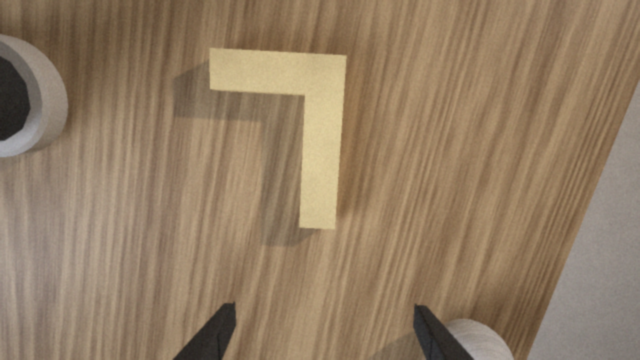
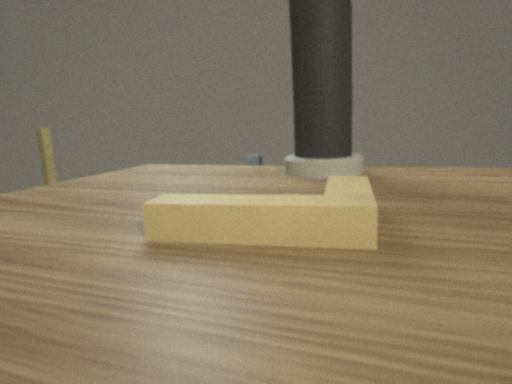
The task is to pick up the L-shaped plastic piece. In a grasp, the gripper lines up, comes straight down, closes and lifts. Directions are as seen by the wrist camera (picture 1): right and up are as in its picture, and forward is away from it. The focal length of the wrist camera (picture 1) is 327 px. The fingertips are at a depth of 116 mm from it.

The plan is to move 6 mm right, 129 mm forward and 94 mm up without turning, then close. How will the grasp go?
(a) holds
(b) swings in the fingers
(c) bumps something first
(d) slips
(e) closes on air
a

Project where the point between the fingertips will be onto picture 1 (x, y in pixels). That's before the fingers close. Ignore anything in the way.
[329, 117]

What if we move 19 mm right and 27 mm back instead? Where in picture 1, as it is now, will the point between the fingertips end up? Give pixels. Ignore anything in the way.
[394, 355]

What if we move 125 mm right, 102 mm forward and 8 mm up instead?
[510, 239]

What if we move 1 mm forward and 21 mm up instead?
[324, 256]

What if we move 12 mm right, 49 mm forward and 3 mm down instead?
[346, 280]
